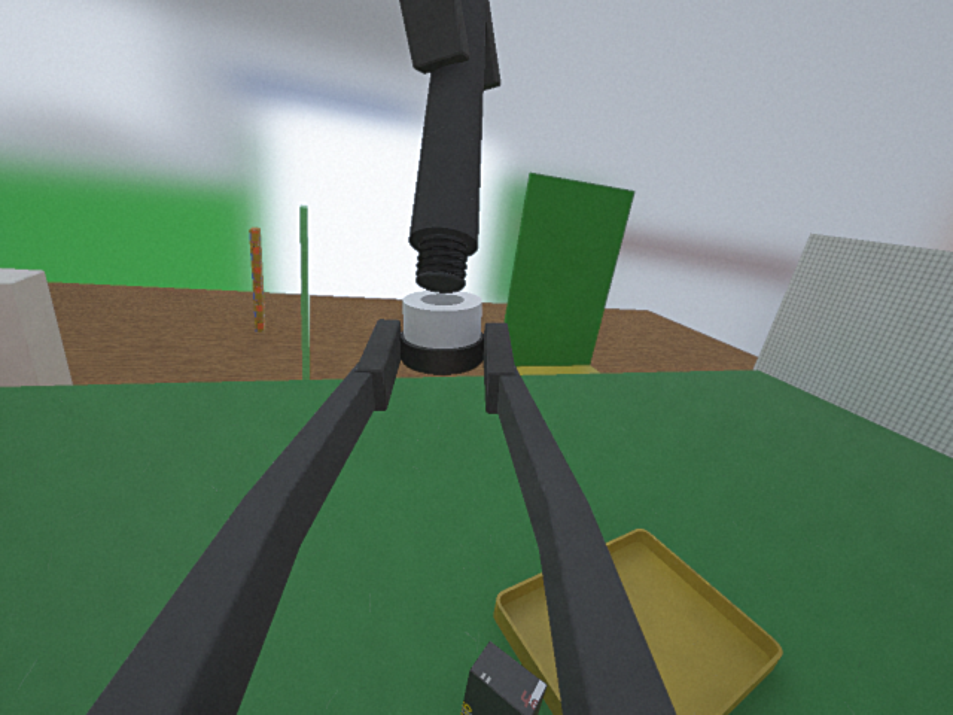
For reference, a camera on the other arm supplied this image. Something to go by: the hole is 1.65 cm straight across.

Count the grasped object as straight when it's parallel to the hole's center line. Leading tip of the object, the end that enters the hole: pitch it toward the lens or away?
Away

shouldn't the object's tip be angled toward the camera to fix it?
no

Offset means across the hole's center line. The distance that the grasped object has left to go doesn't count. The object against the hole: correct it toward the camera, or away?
away

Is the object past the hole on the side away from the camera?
No
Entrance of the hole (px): x=442, y=299
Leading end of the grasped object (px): x=440, y=285
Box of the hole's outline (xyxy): [420, 293, 464, 305]
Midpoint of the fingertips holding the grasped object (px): x=463, y=78
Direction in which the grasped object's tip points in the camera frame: [-0.06, 0.98, -0.19]

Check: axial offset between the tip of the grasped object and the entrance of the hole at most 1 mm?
No
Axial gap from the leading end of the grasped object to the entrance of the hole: 12.2 mm
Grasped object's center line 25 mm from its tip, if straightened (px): x=440, y=196
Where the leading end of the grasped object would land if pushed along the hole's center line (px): x=440, y=323
